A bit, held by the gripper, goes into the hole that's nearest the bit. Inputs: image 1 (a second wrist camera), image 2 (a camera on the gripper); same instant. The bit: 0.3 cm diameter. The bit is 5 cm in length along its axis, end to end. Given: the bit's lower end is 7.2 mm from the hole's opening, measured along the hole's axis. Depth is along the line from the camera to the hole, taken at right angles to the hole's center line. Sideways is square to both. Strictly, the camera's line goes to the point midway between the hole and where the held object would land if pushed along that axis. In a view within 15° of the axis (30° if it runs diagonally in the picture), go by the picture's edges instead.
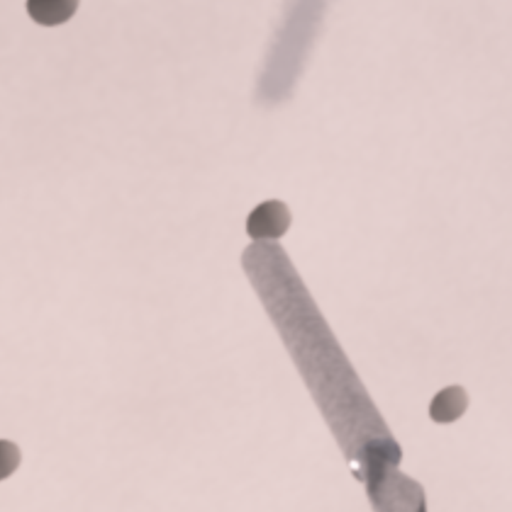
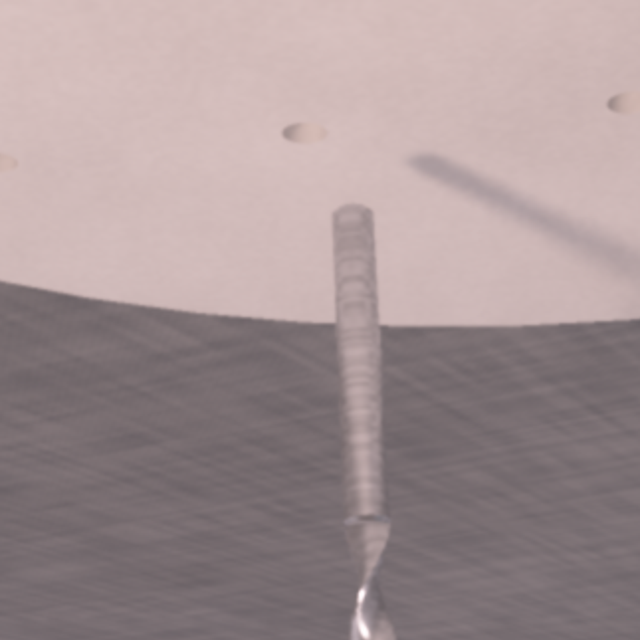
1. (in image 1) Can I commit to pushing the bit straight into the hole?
No. Shift the bit 1.6 mm to the right and 3.5 mm away from the viewer. Then push it straight in.
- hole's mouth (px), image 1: (269, 221)
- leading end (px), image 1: (261, 255)
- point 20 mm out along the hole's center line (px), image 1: (374, 386)
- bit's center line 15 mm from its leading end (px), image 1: (334, 385)
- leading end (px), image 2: (352, 210)
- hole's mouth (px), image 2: (305, 133)
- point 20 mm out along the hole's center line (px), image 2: (304, 390)
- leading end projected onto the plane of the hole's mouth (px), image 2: (351, 122)
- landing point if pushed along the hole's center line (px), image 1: (227, 200)

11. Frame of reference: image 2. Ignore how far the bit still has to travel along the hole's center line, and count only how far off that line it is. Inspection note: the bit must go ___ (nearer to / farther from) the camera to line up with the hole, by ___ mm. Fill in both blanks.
Farther from, 1.7 mm
